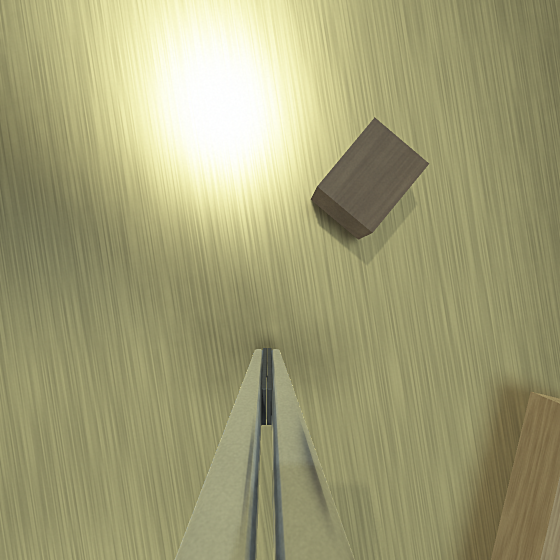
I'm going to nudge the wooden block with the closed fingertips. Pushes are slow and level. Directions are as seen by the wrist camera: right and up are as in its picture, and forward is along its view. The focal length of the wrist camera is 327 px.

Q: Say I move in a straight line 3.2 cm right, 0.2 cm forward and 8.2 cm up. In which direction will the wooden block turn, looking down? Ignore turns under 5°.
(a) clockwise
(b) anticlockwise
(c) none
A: a

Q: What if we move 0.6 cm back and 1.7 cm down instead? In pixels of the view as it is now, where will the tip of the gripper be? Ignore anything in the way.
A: (266, 407)
